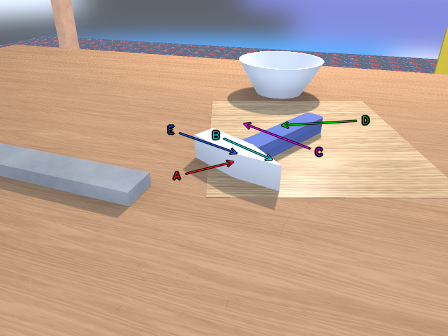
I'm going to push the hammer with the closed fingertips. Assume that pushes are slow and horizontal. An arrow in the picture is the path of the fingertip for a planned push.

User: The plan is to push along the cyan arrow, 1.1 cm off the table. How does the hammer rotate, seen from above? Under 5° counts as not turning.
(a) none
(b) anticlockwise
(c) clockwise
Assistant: c
